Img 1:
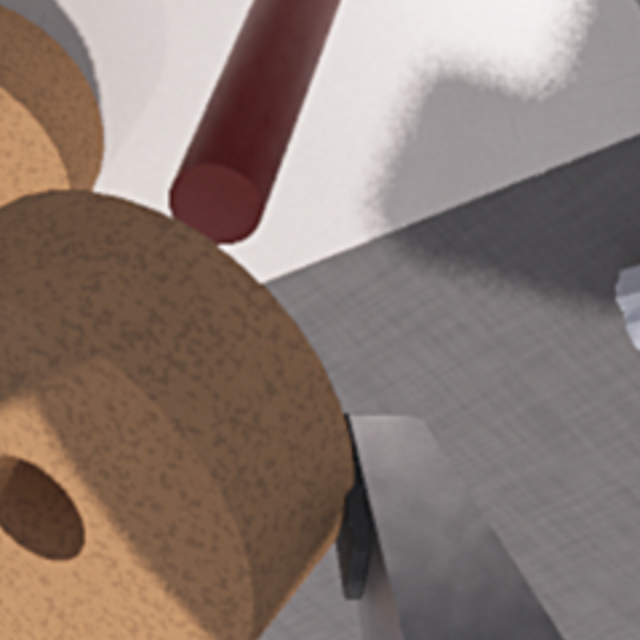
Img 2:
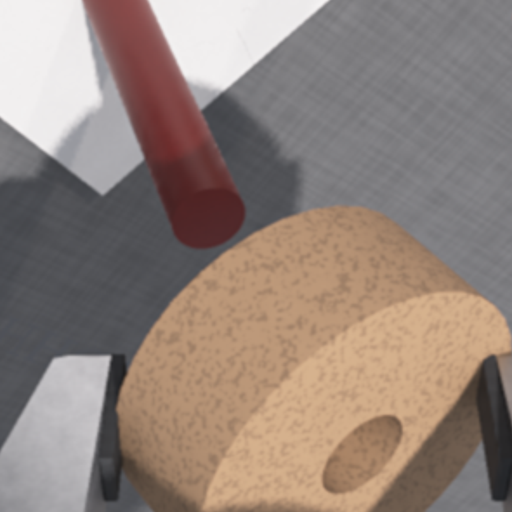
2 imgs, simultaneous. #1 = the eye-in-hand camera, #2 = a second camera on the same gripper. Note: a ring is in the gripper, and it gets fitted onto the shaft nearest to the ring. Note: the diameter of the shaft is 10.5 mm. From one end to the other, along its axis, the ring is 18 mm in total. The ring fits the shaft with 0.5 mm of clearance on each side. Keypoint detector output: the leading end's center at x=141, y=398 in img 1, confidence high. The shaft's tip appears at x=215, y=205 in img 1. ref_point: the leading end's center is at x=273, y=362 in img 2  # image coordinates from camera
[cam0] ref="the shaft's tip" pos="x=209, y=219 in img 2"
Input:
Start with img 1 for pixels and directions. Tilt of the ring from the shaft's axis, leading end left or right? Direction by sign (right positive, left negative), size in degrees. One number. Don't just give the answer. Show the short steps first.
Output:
Leading end at x=141, y=398
10 mm back along its center line: x=81, y=459
If it were straight, that would be at x=112, y=471
The difference has a component of 33.5 px left
At about 11.07 px/mm, that's 33.5 / 11.07 = 3.0 mm
Its back end leans asin(3.0 / 10) = 17° that way, so its leading end points right
Final answer: 17
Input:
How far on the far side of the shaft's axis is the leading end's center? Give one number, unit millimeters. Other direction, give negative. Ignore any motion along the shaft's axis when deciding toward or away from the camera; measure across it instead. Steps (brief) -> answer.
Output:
Img 1: leading end at x=141, y=398, shaft at x=215, y=205
Img 2: leading end at x=273, y=362, shaft at x=209, y=219
Let g be the gap along the axis, d the offset away from img 1's camera, and s the offset to the right in img 1
s ≈ 0.3 mm
In img 1 it looks 19.3 mm out along the axis: 0.61 g + 0.79 d = 19.3
In img 2 it looks 19.0 mm out along the axis: 0.66 g - 0.65 d - 0.38 s = 19.0
Solving: g = 30.1 mm, d = 1.2 mm
Final answer: 1.2
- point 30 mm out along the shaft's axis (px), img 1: x=141, y=388
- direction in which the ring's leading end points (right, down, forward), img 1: [0.57, -0.55, 0.61]
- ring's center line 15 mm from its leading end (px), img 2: x=348, y=440
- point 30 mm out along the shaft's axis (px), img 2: x=273, y=368
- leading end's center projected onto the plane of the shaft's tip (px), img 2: x=208, y=212
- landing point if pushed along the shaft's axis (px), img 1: x=214, y=214
